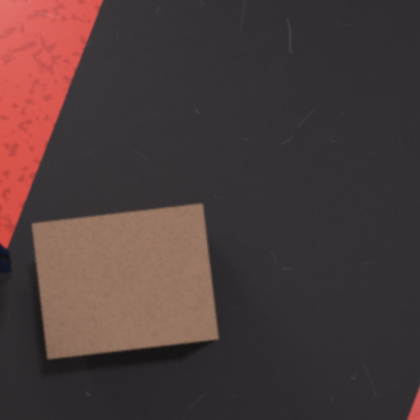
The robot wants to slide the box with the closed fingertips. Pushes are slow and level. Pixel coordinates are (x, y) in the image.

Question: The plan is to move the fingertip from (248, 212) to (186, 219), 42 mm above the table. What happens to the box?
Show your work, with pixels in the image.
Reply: In the image, it goes mostly left.
The center of mass is at (135, 287).
The push's line passes above the center of mass.
Pushing left, above the center of mass, turns it counterclockwise.
Answer: It slides, and turns counterclockwise by about 10° (seen from above).
